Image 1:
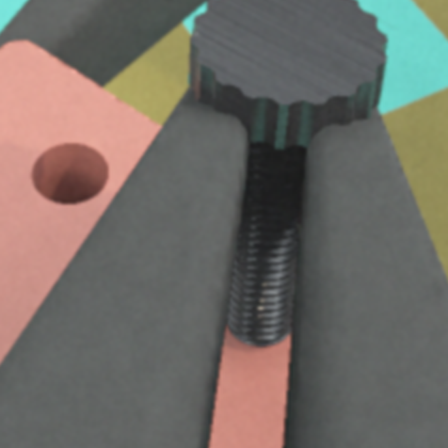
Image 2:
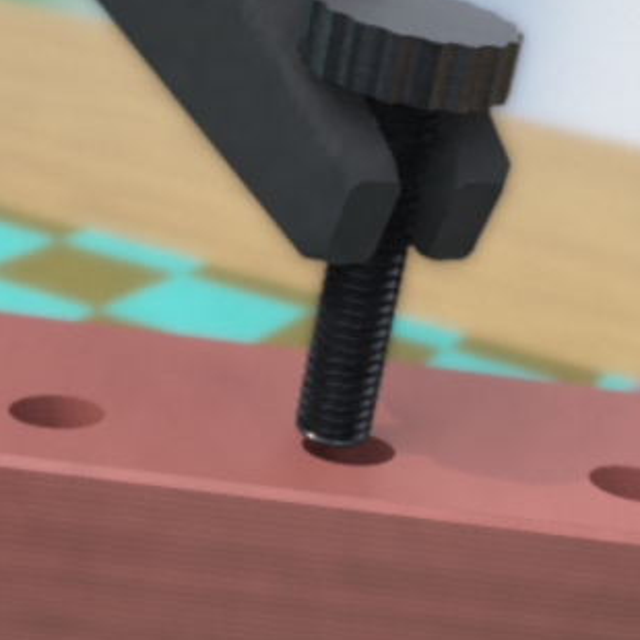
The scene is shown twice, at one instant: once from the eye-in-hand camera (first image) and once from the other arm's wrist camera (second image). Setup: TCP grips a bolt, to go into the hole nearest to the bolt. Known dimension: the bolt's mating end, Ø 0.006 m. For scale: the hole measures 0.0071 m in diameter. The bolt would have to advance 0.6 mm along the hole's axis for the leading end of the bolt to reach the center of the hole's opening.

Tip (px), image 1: x=259, y=322
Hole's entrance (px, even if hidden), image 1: x=259, y=301
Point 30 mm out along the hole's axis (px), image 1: x=283, y=78
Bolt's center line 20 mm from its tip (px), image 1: x=277, y=152
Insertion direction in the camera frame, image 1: [-0.09, 0.65, 0.75]
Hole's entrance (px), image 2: x=348, y=447
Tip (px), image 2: x=332, y=429
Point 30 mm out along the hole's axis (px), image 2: x=397, y=30
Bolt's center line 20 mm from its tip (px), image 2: x=383, y=178
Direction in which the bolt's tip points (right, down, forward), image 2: [-0.21, 0.82, 0.53]
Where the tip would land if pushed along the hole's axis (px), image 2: x=331, y=436
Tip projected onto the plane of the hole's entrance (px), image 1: x=259, y=325
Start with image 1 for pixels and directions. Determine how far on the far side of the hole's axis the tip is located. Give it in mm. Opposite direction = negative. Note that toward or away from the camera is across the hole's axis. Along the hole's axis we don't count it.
-2.4
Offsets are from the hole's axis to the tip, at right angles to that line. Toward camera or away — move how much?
2.4 mm away from the camera.
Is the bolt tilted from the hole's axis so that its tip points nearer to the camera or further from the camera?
Nearer
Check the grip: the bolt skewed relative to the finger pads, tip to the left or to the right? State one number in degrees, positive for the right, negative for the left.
0
